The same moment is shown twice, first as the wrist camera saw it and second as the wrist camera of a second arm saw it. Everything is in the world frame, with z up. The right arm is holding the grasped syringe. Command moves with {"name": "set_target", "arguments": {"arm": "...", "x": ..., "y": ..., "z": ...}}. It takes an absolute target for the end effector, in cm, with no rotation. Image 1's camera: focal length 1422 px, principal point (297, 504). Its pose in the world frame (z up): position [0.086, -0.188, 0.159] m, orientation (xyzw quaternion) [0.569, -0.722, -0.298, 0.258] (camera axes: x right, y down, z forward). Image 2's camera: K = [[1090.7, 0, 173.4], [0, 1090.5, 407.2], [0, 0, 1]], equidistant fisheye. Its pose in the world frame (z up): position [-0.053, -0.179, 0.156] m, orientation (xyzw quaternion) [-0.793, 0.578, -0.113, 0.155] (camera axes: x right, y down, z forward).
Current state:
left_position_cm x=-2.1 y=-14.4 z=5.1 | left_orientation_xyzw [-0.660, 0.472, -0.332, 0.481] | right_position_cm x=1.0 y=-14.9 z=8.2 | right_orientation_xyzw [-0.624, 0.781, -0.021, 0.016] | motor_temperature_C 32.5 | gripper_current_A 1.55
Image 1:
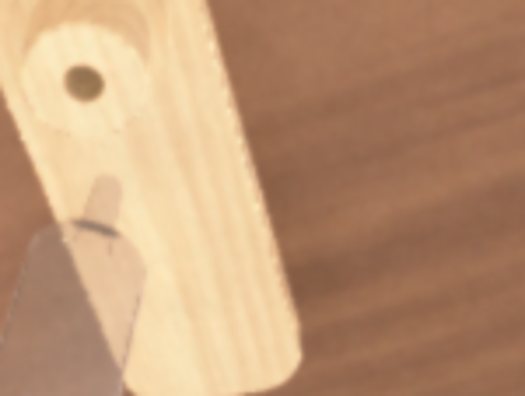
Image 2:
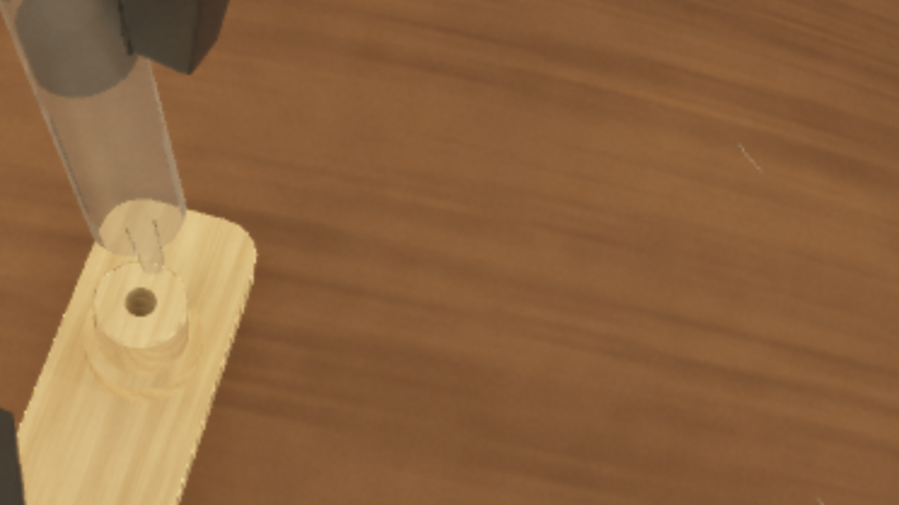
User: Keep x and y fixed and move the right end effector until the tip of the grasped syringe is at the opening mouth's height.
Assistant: {"name": "set_target", "arguments": {"arm": "right", "x": 1.0, "y": -14.9, "z": 6.5}}
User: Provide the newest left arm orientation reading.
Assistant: [-0.660, 0.472, -0.332, 0.481]
